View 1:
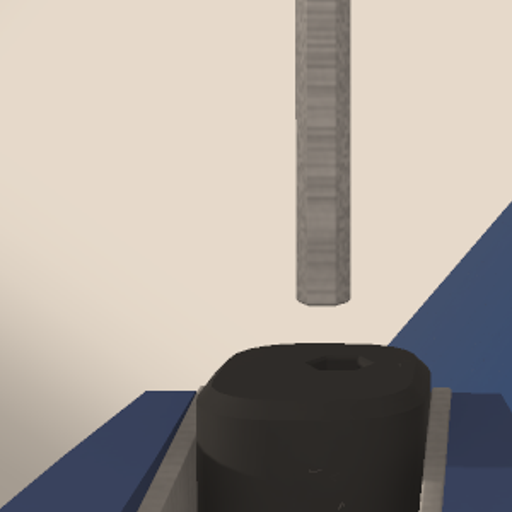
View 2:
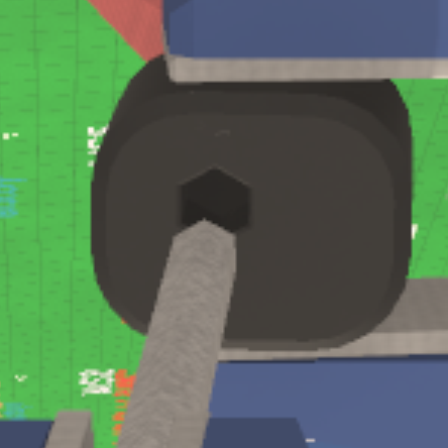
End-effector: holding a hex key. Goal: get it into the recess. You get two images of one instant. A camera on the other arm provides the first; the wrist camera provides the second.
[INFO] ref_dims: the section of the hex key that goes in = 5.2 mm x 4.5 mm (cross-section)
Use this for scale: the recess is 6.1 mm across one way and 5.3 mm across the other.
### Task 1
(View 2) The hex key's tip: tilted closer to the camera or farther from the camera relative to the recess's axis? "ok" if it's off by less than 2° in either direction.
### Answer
ok
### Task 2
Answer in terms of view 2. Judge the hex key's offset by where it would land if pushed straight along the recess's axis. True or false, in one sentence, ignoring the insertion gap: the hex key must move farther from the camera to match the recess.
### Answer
False, it must not move farther from the camera.
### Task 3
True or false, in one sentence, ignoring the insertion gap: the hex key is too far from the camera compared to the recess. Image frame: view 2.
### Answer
True, it is too far from the camera.
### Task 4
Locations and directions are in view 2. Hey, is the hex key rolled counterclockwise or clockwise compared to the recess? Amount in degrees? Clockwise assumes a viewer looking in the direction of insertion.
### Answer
2° counterclockwise
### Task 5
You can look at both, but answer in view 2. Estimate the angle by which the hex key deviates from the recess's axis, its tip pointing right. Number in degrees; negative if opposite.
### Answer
0
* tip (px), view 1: (323,302)
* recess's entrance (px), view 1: (339,362)
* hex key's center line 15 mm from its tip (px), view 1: (323,147)
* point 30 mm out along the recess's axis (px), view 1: (339,52)
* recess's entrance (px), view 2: (214,206)
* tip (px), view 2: (205,251)
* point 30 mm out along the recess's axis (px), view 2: (179,352)
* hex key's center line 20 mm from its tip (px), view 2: (181,351)
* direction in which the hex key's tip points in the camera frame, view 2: [-0.01, -0.21, 0.98]
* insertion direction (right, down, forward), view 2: [-0.01, -0.21, 0.98]
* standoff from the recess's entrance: 6 mm
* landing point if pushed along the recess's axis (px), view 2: (211,225)
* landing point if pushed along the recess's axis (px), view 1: (323,362)
